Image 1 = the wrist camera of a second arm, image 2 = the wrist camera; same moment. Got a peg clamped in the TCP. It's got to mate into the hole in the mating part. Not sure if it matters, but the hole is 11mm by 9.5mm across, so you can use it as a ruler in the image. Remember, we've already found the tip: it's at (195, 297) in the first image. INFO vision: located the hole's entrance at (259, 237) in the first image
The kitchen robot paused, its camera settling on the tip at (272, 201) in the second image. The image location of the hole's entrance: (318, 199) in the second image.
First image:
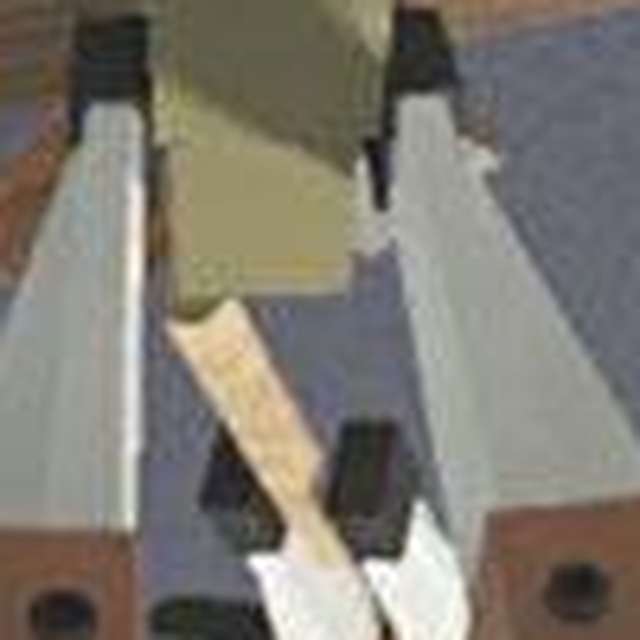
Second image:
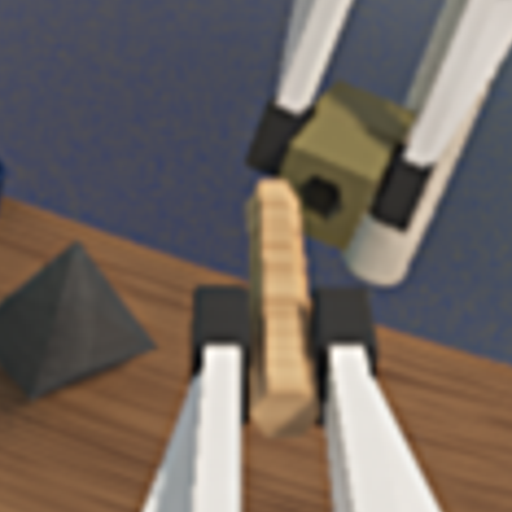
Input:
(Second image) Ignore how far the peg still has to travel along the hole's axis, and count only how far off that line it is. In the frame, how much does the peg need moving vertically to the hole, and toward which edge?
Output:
2.8 mm, toward the bottom edge
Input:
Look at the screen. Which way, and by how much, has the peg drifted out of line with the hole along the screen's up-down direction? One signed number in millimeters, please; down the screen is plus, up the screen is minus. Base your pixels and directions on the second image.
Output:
-2.8 mm
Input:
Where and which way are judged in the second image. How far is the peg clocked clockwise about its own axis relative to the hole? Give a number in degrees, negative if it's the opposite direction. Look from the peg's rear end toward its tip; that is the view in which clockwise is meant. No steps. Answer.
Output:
-17
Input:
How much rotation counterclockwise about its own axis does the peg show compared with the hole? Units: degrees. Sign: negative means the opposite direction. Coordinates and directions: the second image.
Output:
17
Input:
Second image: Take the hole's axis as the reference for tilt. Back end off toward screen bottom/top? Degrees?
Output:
Toward screen bottom, 6°
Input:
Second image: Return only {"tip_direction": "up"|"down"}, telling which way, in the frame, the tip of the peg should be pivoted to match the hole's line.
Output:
{"tip_direction": "down"}
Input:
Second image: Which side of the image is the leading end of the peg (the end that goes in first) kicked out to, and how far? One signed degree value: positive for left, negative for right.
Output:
17°
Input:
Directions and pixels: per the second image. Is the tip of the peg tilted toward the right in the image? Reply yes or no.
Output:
no
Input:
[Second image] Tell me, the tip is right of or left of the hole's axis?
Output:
left
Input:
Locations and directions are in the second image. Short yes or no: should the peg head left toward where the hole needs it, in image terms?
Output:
No
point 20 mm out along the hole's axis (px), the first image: (256, 341)
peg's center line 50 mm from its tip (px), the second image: (281, 349)
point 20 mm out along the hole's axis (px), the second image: (294, 236)
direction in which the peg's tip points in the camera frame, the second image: [-0.05, -0.36, 0.93]
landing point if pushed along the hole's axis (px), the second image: (286, 183)
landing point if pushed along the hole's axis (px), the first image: (193, 240)
